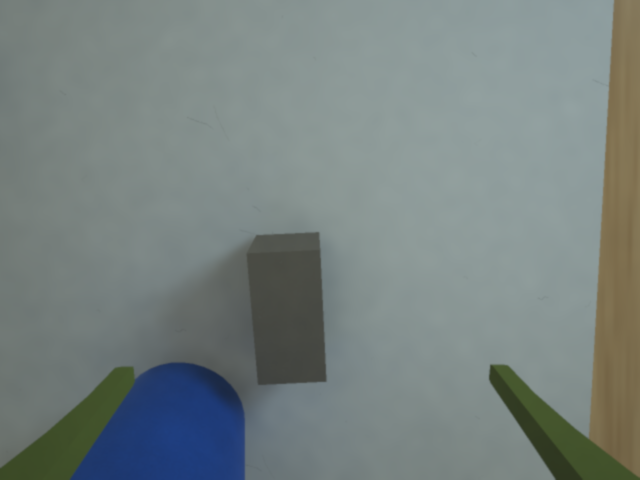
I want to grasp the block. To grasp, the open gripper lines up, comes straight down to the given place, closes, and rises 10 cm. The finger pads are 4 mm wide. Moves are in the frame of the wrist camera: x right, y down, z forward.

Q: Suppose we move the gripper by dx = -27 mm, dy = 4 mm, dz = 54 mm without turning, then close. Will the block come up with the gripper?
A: No.

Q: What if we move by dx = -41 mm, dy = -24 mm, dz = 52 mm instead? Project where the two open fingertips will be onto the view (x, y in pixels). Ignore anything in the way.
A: [73, 257] and [310, 256]

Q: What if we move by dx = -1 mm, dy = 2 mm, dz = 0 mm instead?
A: [131, 385] and [486, 382]

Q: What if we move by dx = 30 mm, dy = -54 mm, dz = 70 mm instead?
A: [290, 175] and [500, 176]

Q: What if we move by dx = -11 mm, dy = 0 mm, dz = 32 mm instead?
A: [138, 341] and [410, 340]

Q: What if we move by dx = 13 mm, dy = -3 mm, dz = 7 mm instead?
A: [203, 353] and [535, 351]

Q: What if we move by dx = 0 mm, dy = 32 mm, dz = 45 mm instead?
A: [191, 433] and [437, 431]

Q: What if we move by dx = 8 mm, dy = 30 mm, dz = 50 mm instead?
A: [219, 421] and [457, 419]

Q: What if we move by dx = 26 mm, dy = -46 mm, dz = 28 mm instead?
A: [265, 182] and [543, 183]
